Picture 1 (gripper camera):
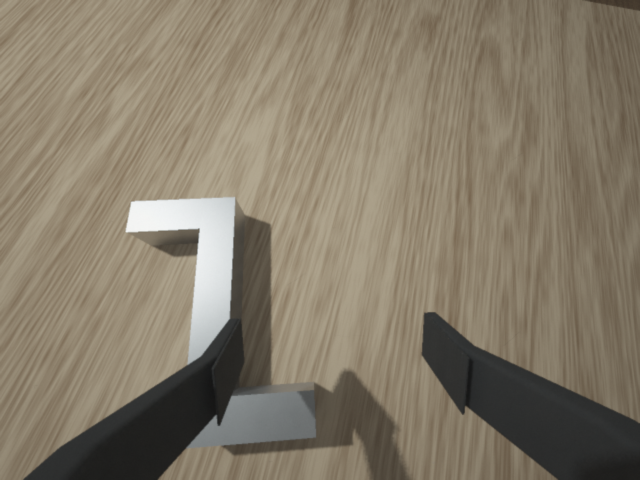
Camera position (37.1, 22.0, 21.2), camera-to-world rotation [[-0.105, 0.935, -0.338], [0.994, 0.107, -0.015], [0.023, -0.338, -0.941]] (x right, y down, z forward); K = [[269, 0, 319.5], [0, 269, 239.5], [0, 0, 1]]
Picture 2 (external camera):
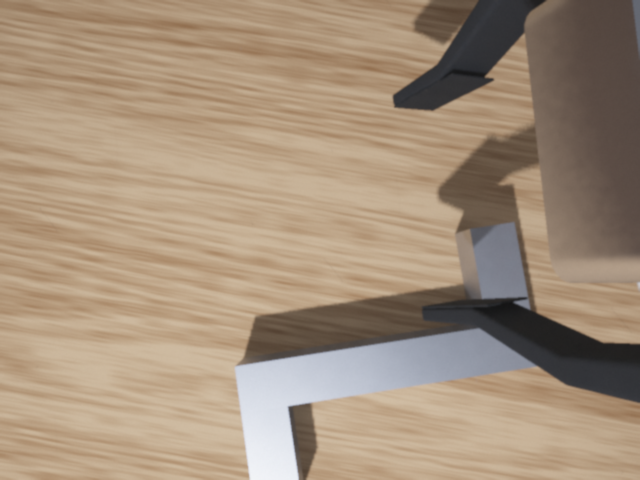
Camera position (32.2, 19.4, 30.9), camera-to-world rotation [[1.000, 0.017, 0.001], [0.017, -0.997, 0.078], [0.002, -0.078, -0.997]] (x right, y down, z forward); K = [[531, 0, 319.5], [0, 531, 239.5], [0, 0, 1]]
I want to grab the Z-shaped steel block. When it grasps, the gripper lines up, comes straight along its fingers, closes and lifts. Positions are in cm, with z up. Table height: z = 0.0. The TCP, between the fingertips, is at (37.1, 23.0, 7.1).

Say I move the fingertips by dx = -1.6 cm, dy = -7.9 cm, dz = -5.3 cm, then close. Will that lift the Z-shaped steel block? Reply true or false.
true

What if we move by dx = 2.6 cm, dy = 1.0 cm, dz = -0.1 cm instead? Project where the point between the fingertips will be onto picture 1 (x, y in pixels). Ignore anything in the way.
(349, 398)

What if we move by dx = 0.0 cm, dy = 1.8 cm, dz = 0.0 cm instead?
(370, 341)
